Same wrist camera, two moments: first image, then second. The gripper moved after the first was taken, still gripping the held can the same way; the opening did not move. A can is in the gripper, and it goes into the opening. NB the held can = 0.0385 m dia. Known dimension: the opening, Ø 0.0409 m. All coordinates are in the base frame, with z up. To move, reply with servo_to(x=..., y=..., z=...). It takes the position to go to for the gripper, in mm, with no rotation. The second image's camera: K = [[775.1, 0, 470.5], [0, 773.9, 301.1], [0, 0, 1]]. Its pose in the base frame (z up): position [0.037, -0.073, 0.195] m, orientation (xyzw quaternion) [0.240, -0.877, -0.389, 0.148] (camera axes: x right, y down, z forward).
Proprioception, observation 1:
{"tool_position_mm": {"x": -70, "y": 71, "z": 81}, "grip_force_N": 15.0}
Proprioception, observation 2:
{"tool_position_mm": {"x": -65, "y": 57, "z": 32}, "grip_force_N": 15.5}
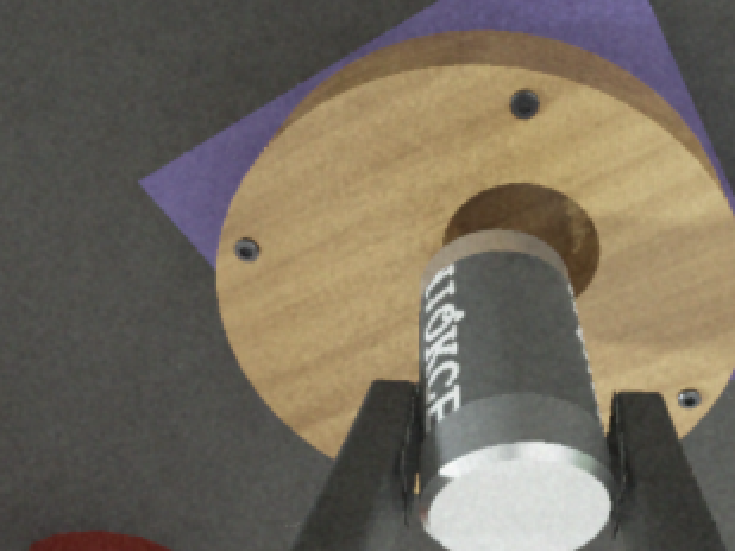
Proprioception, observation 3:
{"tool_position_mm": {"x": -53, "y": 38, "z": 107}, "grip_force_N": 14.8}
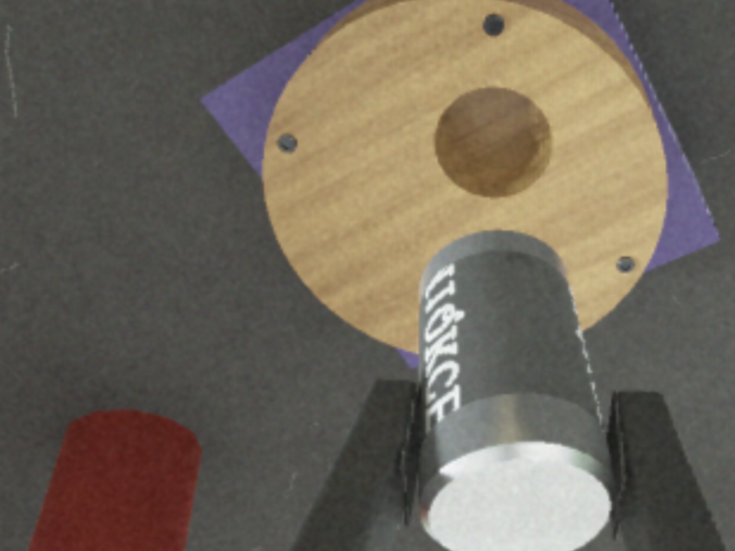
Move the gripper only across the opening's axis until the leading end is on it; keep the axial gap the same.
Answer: servo_to(x=-48, y=38, z=106)
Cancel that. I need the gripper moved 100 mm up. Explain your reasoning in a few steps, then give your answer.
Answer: Now at {"x": -53, "y": 38, "z": 107}
Move by {"x": 0, "y": 0, "z": 100}
x: -53 + 0 = -53
y: 38 + 0 = 38
z: 107 + 100 = 207
Answer: servo_to(x=-53, y=38, z=207)
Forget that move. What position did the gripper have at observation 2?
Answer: {"x": -65, "y": 57, "z": 32}
